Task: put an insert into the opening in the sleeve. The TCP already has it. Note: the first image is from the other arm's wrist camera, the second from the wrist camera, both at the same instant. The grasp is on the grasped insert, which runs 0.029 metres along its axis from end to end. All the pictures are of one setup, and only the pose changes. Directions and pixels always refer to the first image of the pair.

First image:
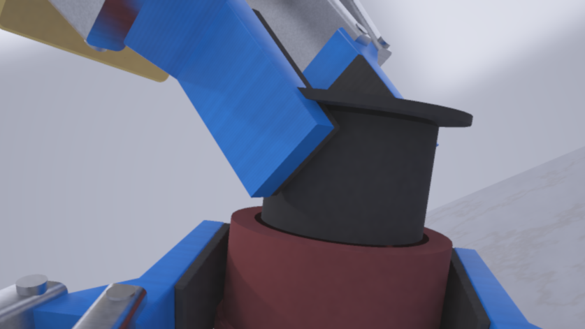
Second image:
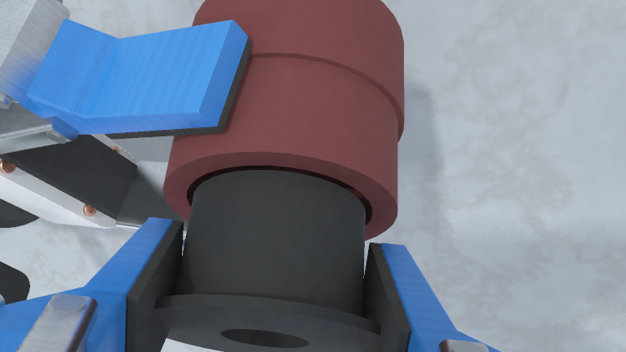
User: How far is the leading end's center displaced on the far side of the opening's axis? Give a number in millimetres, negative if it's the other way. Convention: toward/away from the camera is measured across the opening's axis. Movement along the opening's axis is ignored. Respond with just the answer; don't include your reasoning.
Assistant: 0

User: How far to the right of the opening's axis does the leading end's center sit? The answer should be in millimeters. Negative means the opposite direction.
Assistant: 0
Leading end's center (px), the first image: [341, 224]
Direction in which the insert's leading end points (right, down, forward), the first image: [-0.12, 0.98, 0.13]

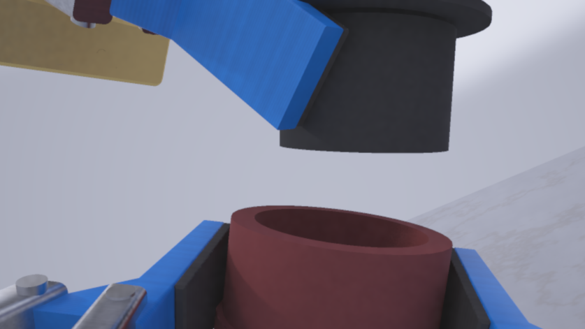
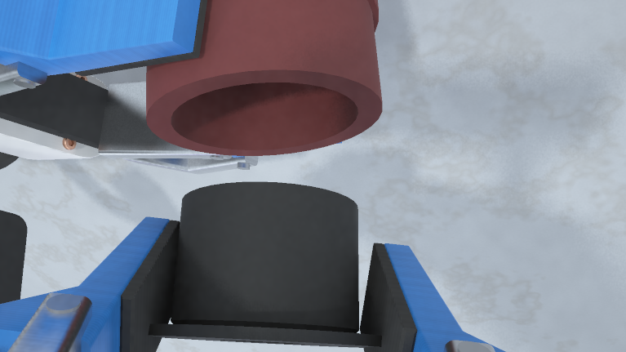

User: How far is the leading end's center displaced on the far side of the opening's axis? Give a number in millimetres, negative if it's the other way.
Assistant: -1

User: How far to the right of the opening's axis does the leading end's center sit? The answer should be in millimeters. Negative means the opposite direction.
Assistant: 3
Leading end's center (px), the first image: [362, 147]
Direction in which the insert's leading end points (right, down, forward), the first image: [-0.02, 0.98, 0.18]

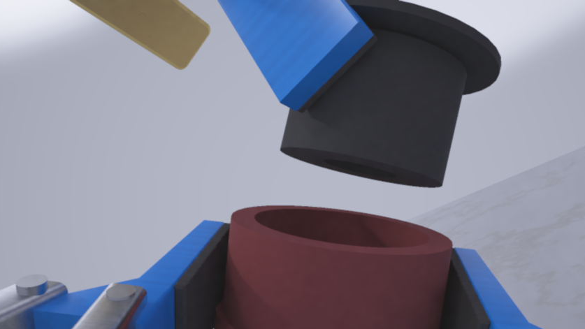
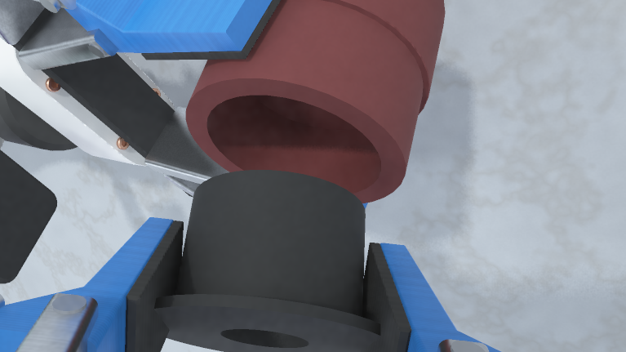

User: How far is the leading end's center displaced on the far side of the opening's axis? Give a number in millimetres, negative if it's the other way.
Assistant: 0

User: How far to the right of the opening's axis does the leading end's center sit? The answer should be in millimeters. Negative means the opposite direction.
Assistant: 3
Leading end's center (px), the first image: [360, 168]
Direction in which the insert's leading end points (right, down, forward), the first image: [-0.22, 0.97, -0.03]

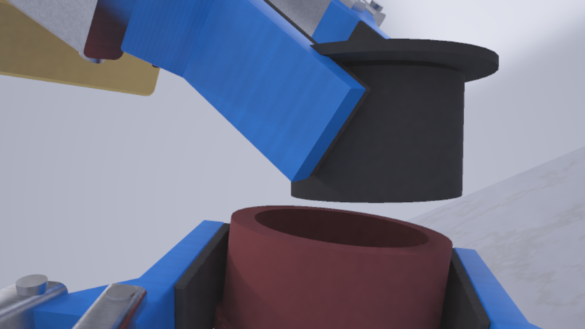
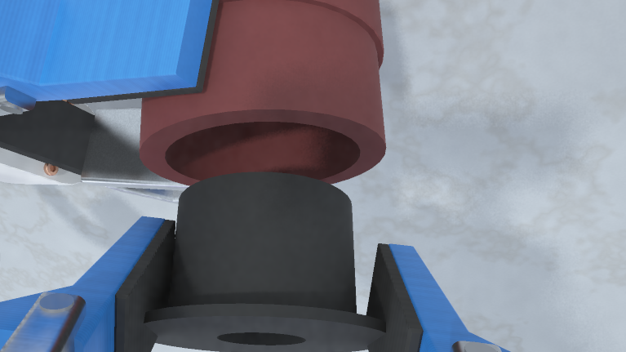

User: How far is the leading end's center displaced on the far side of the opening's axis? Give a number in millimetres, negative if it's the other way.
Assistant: -3

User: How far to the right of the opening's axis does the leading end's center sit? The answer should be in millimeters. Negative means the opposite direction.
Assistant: 7
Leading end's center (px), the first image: [375, 193]
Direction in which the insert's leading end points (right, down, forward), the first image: [0.01, 0.99, 0.11]

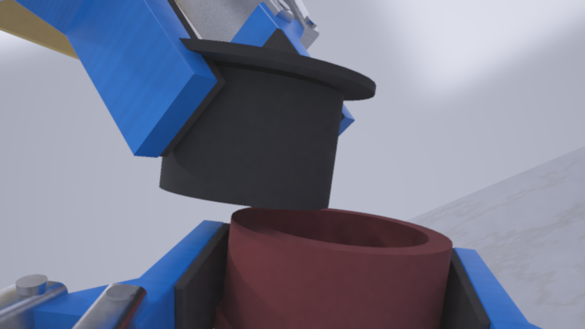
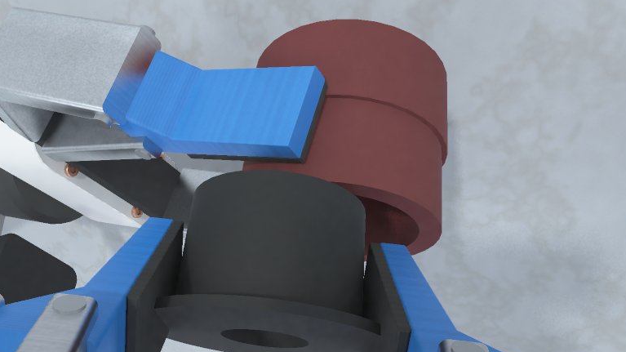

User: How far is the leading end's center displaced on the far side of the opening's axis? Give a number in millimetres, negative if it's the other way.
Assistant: -1

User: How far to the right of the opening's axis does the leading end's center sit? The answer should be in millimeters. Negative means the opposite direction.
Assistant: -24
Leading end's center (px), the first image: [246, 195]
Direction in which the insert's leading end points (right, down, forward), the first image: [-0.14, 0.99, 0.10]

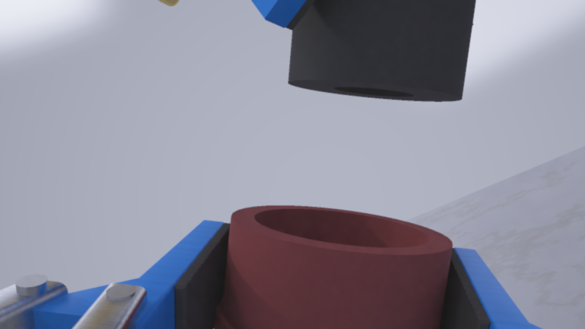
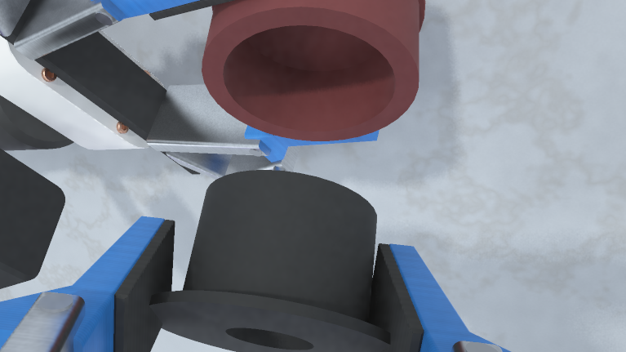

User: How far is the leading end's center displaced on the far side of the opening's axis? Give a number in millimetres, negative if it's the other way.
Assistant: -3

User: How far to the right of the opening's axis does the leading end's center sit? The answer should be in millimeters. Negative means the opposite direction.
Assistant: 3
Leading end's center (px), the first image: [373, 92]
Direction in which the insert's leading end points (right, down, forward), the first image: [-0.10, 0.98, 0.16]
